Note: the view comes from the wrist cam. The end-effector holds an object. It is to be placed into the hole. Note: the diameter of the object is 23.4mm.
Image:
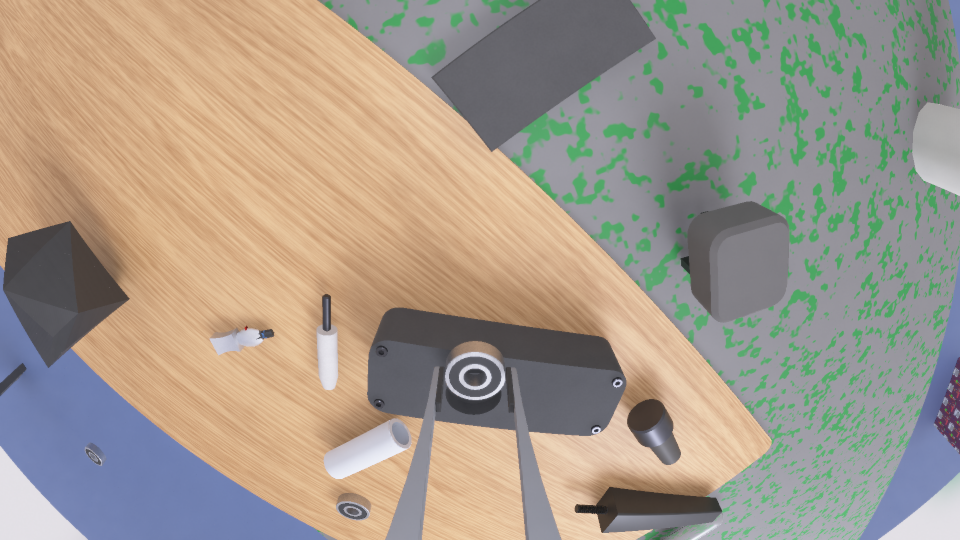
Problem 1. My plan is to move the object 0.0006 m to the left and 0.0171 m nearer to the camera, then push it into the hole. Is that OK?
No. That move goes the wrong way. Move the object 0.0006 m to the left and 0.0171 m further from the camera. Then guide it straight in.
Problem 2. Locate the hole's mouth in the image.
(473, 394)
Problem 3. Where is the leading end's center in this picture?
(475, 365)
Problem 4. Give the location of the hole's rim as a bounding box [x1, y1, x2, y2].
[445, 372, 501, 414]
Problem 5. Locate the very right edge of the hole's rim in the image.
(501, 394)
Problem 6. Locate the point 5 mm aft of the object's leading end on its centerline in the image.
(475, 373)
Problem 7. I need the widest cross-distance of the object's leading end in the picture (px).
59 px
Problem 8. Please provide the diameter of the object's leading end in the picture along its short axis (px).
47 px
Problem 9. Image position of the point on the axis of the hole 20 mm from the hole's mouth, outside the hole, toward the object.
(473, 428)
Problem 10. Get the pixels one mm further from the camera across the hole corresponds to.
1.8
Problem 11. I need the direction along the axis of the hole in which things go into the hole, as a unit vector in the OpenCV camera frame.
[0.00, -0.42, 0.91]
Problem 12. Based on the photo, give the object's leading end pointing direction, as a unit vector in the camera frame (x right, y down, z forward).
[0.00, -0.42, 0.91]
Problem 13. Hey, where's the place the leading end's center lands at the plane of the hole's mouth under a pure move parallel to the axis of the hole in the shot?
(475, 362)
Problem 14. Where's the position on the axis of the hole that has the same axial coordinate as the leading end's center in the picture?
(473, 398)
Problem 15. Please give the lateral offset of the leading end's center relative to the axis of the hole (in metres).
0.0171 m
